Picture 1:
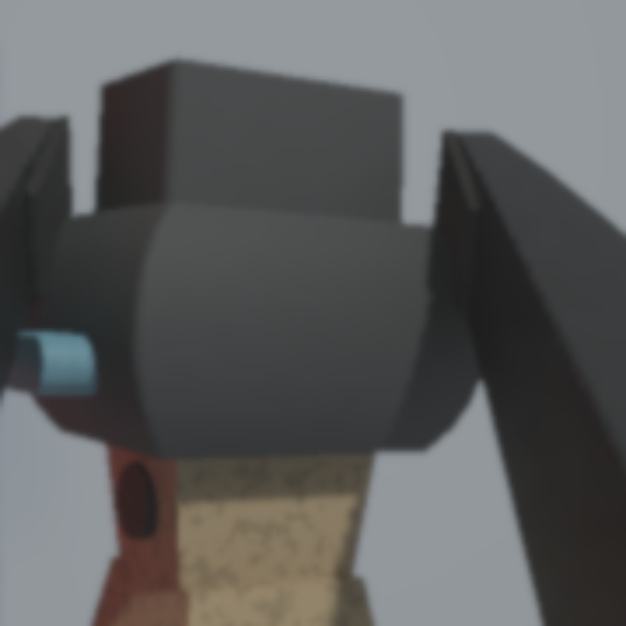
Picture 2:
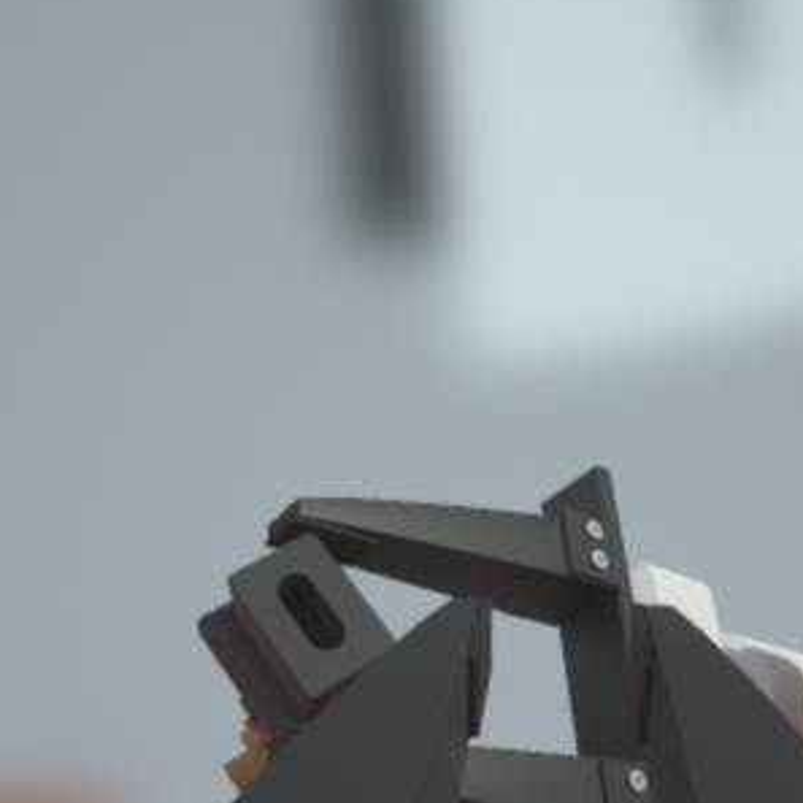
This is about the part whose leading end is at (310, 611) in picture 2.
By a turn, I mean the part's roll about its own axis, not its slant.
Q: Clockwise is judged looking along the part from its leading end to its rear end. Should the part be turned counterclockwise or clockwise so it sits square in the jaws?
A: clockwise
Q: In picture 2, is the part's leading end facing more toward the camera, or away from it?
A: toward
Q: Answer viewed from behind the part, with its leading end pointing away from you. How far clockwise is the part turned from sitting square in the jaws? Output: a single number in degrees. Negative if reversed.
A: +31
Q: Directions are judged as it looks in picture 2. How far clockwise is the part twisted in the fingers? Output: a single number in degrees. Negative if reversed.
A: -31
